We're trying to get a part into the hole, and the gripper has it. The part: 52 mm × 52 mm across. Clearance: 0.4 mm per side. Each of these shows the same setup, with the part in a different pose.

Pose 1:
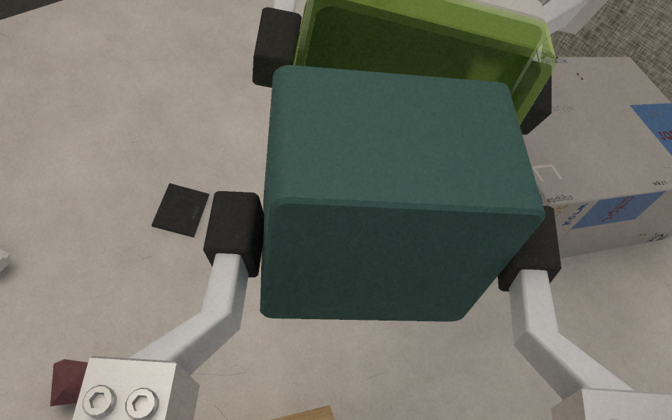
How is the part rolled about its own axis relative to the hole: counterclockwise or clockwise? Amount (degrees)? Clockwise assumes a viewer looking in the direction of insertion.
counterclockwise, 4°
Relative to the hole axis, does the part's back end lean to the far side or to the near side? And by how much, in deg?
far side, 8°
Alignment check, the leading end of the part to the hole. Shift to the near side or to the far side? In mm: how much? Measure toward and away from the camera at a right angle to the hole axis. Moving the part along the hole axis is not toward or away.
near side, 2.1 mm
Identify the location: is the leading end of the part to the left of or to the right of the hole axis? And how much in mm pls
left, 6.0 mm
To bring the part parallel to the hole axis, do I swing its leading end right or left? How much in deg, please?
right, 8°
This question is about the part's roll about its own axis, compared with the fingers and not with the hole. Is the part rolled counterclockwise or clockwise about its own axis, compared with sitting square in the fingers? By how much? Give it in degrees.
clockwise, 10°
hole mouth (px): [399, 121]
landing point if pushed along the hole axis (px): [375, 126]
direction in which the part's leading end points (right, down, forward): [-0.04, -0.83, 0.55]

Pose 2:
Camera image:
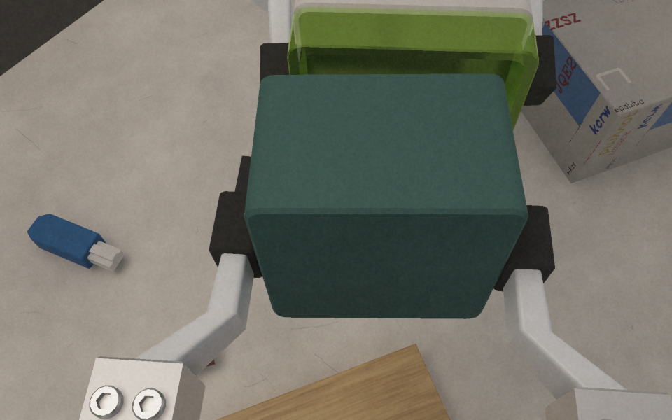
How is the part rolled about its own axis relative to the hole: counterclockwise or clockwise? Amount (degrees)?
0°
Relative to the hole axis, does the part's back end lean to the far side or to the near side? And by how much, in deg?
near side, 2°
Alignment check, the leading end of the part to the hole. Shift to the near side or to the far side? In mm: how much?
far side, 8.0 mm
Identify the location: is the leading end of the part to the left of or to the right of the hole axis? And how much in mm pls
left, 6.5 mm
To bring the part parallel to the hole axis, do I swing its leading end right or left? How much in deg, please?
right, 3°
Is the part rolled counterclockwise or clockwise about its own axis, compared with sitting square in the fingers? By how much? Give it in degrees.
0°
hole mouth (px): [403, 128]
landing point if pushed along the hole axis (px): [379, 109]
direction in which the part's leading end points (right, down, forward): [0.02, -0.85, 0.53]
